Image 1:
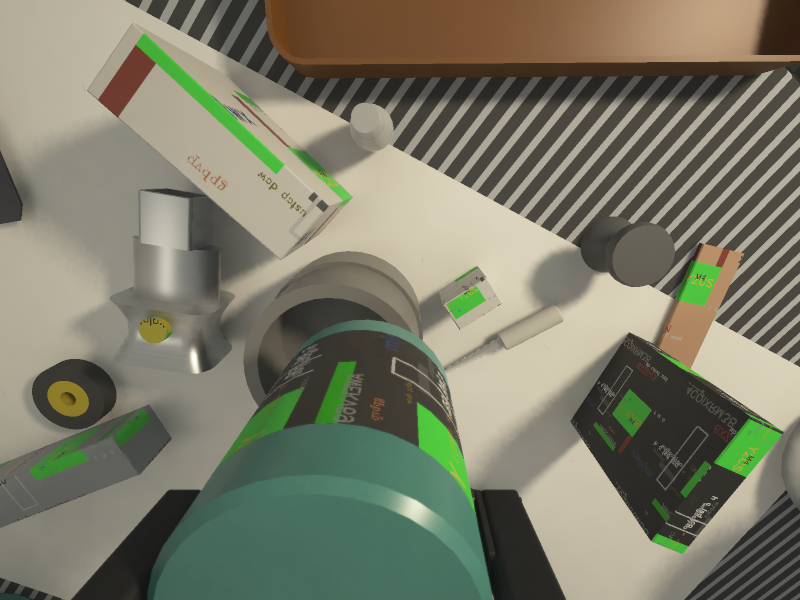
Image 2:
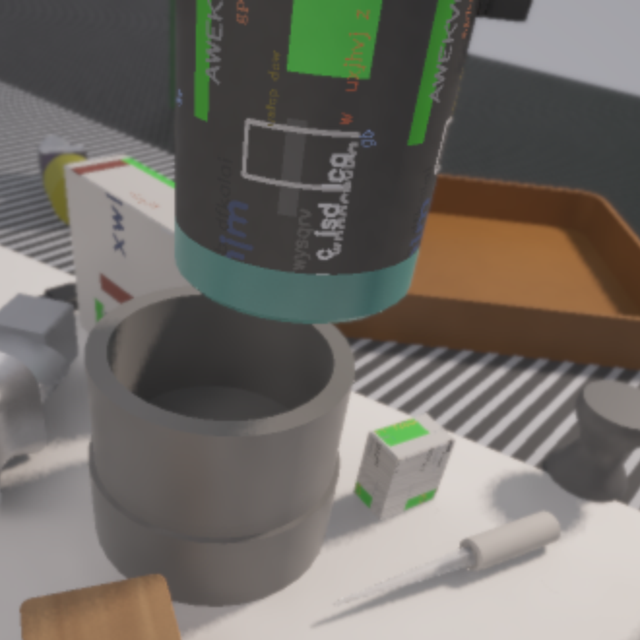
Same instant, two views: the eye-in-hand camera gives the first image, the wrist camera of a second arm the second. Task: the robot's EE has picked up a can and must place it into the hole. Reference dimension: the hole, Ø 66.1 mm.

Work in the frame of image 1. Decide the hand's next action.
Move the can 16.2 mm left and 6.5 mm farther from the camera. Then slide it straight in.
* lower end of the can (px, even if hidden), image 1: [366, 396]
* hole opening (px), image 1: [332, 370]
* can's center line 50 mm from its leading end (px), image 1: [349, 486]
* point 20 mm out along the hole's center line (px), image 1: [324, 392]
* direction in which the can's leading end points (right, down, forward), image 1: [0.00, -0.26, 0.96]
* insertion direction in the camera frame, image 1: [-0.01, -0.29, 0.96]
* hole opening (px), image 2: [222, 349]
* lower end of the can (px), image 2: [292, 269]
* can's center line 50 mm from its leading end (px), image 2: [318, 55]
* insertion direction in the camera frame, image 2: [-0.09, 0.75, 0.66]
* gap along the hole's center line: 26.8 mm
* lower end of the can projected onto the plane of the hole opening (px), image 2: [281, 353]
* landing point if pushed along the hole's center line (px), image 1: [372, 366]
